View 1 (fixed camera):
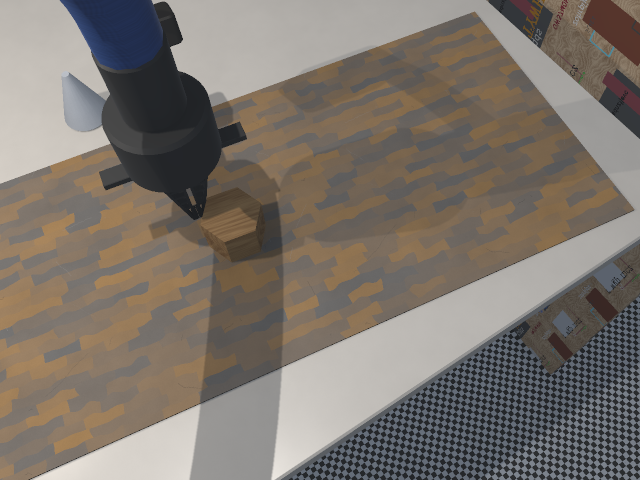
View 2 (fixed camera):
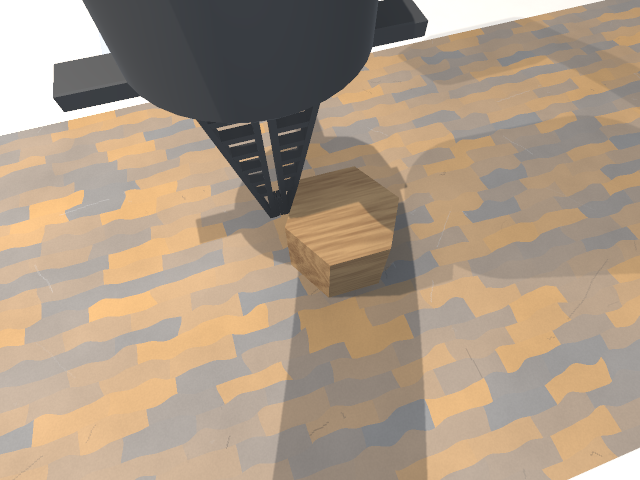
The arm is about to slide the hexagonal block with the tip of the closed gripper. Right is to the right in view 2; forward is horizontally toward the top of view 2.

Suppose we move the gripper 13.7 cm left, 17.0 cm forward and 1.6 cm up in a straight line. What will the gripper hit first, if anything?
The cone
